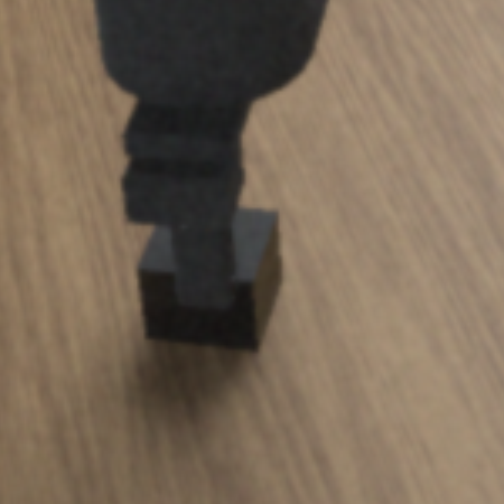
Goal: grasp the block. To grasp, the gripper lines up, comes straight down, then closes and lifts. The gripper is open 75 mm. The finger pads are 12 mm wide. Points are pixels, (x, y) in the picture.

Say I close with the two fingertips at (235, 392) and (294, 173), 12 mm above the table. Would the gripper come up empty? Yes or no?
No
